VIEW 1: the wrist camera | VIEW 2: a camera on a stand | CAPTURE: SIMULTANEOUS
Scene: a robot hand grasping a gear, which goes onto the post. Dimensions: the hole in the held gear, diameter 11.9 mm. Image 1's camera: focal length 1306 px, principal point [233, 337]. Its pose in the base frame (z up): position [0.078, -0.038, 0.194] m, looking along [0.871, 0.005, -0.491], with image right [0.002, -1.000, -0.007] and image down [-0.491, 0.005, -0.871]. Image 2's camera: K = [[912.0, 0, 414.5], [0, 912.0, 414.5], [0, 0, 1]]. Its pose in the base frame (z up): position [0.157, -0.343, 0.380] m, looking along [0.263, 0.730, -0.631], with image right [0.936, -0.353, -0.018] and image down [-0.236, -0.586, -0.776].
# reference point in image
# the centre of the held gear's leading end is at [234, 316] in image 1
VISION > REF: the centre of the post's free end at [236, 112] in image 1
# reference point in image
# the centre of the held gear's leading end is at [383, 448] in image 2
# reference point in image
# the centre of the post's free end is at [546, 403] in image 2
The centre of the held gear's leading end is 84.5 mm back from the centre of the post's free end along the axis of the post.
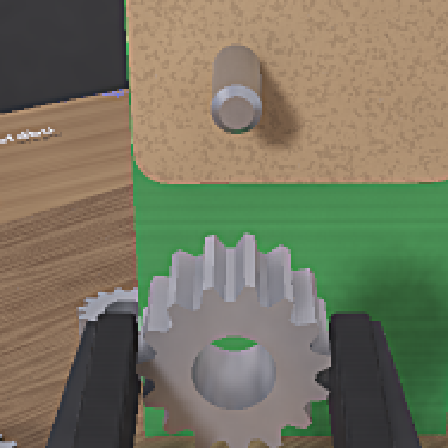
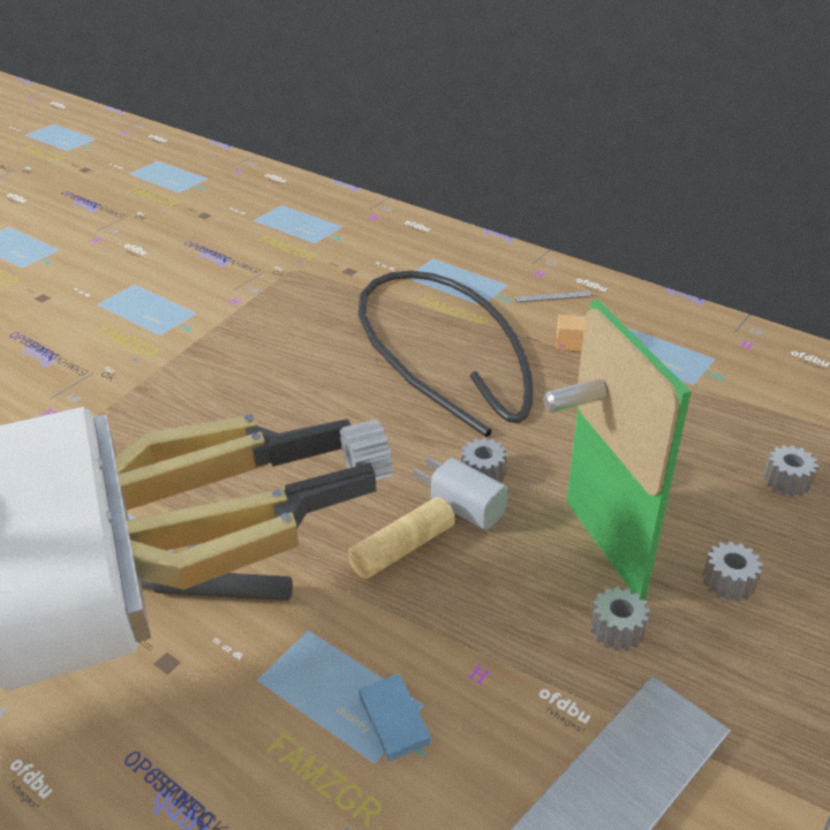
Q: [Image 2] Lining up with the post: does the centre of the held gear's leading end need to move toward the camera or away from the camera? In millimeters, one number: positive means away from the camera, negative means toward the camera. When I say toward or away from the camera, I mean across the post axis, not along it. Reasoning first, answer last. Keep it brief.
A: Image 2: leading end at [383, 448], post at [546, 403]
Image 1: leading end at [234, 316], post at [236, 112]
Let g be the gap along the axis, d the offset away from image 2's camera, and s the offset downward in image 2
s ≈ 1.1 mm
In image 2 it looks 78.1 mm out along the axis: 0.92 g + 0.4 d = 78.1
In image 1 it looks -0.3 mm across the axis (right is positive): -0.74 d + 0.68 s = -0.3
Solving: g = 84.3 mm, d = 1.4 mm
=> -1.4
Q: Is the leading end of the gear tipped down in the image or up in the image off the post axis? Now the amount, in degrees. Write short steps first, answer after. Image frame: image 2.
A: Leading end at [383, 448]
10 mm back along its center line: [362, 453]
If it were straight, that would be at [362, 453]
The difference has a component of 0.0 px up in the image
At about 2.16 px/mm, that's 0.0 / 2.16 = 0.0 mm
Its tail end leans asin(0.0 / 10) = 0° that way
=> 0°
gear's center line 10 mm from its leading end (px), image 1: [234, 349]
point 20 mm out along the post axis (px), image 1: [236, 148]
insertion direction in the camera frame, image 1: [0.00, -0.49, 0.87]
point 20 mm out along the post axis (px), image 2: [509, 412]
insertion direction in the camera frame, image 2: [0.94, -0.24, 0.26]
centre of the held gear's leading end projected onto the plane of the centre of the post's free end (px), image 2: [546, 405]
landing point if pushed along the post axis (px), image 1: [235, 121]
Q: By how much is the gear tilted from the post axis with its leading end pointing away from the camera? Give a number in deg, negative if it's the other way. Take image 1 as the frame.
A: 0
